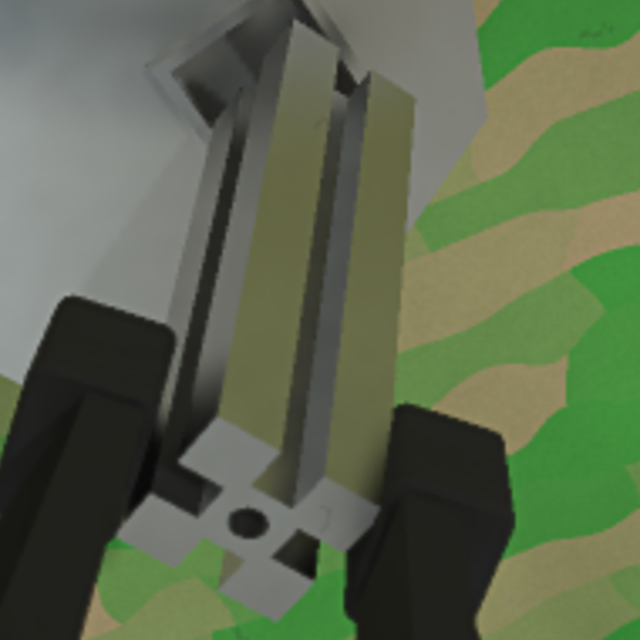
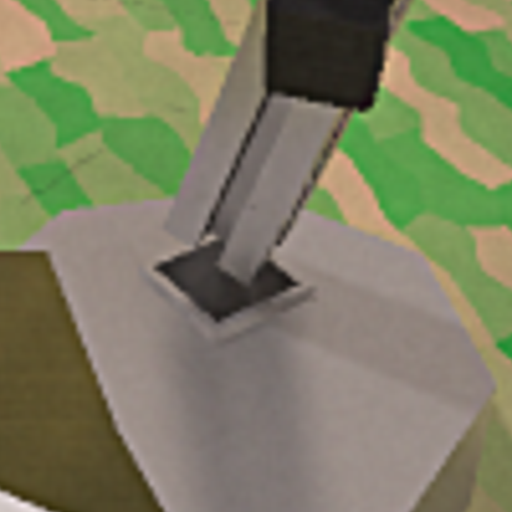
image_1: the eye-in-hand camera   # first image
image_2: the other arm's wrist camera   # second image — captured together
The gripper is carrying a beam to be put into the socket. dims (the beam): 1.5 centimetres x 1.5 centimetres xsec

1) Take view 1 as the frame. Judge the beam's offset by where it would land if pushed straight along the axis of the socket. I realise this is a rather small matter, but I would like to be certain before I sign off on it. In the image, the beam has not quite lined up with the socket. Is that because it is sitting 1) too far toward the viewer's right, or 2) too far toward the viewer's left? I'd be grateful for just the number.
1

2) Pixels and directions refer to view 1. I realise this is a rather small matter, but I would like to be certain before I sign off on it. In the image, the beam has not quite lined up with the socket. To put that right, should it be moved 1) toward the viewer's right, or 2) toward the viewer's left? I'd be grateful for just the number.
2

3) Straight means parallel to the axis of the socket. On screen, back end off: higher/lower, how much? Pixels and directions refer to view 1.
Lower, 11°

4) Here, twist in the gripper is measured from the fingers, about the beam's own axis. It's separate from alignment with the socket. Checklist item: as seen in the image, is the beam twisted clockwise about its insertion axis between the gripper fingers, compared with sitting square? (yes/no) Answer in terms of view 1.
Yes

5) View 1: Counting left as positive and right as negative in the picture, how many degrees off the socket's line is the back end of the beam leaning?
19°

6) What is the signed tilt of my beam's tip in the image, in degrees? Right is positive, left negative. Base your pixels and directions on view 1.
19°

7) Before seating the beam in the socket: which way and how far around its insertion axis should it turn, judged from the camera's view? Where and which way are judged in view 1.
clockwise 24°
